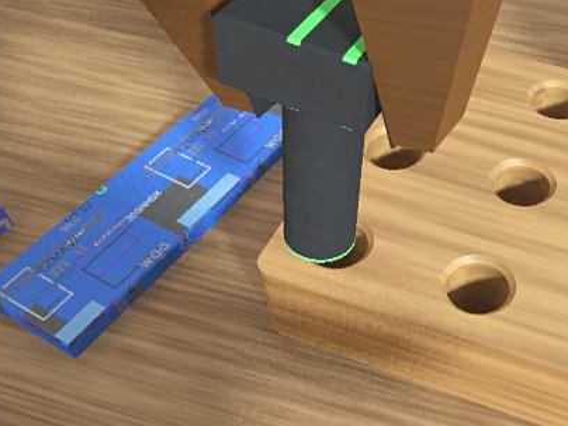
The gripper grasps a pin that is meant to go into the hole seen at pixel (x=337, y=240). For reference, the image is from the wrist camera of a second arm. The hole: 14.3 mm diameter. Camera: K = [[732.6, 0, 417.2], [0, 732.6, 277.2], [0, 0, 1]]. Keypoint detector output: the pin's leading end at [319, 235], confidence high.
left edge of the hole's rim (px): [306, 245]
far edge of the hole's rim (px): [333, 218]
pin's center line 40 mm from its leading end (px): [326, 55]
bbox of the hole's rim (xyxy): [306, 218, 368, 264]
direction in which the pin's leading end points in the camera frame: [-0.13, 0.65, 0.75]
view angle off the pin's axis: 44°
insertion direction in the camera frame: [0.00, 0.61, 0.79]
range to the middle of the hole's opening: 17.1 cm
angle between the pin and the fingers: 17°
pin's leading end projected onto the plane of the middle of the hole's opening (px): [329, 299]
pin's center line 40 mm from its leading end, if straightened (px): [291, 61]

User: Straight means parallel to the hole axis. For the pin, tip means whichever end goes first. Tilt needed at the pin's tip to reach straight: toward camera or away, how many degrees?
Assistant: Away, 2°

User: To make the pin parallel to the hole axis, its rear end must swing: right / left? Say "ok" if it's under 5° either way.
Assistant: left

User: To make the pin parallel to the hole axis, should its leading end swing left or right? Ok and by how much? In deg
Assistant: right, 8°

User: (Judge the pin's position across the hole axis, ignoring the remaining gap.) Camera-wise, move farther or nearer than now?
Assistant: Farther

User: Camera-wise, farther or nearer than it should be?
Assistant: Nearer
